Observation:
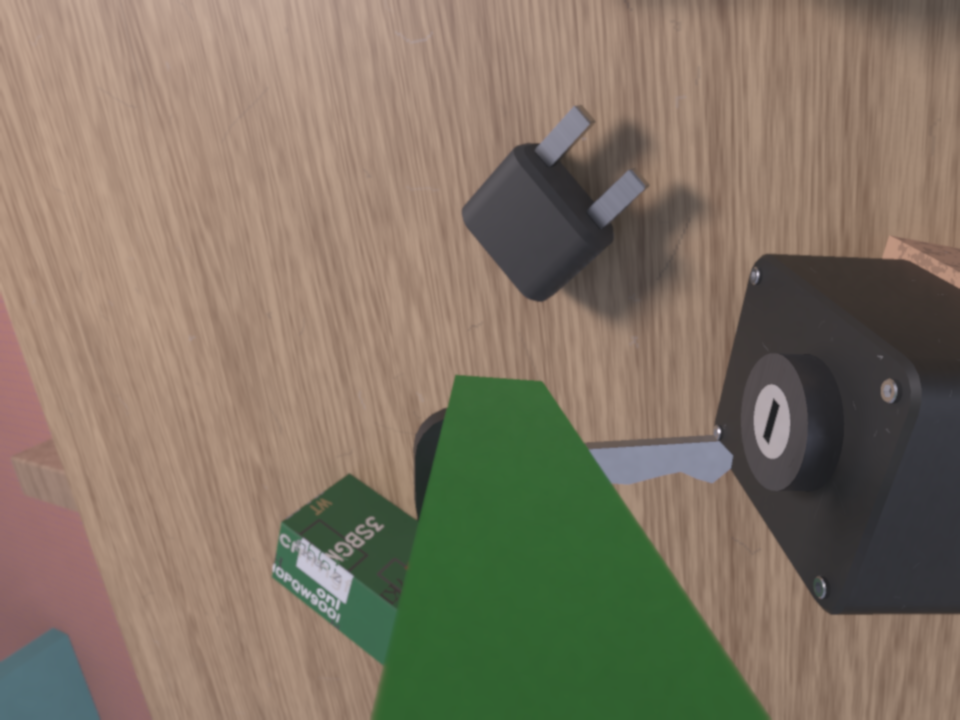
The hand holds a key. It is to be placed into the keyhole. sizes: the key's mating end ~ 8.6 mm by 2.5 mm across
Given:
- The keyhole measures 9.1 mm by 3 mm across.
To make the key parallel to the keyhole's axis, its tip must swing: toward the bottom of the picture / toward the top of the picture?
Down
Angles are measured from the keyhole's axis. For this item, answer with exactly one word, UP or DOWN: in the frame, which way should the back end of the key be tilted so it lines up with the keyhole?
UP
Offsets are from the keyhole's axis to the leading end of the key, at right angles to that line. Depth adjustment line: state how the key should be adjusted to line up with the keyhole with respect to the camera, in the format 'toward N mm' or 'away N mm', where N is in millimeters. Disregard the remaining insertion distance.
away 12.1 mm
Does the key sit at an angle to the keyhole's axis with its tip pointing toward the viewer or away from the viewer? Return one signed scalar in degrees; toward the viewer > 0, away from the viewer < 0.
-3
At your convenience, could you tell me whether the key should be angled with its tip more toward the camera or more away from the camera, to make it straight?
Toward
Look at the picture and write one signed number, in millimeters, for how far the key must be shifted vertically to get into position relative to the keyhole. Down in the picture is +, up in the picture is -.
-7.0 mm
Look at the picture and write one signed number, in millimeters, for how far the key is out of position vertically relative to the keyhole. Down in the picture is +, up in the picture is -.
+7.0 mm
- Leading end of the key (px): [728, 458]
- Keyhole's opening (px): [771, 421]
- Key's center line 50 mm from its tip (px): [449, 476]
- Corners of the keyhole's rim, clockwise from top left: [773, 397], [780, 405], [769, 445], [762, 436]
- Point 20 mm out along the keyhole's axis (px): [672, 419]
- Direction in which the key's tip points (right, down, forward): [0.99, -0.04, 0.15]
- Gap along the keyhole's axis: 14.2 mm
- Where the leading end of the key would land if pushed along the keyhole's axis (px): [804, 459]
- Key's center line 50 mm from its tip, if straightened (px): [447, 453]
